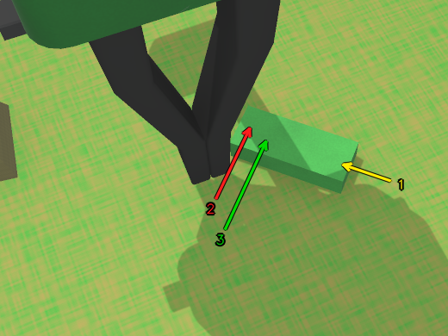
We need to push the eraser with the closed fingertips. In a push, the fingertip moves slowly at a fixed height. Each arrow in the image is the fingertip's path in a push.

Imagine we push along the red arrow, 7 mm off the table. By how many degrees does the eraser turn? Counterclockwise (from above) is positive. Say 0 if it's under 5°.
-36
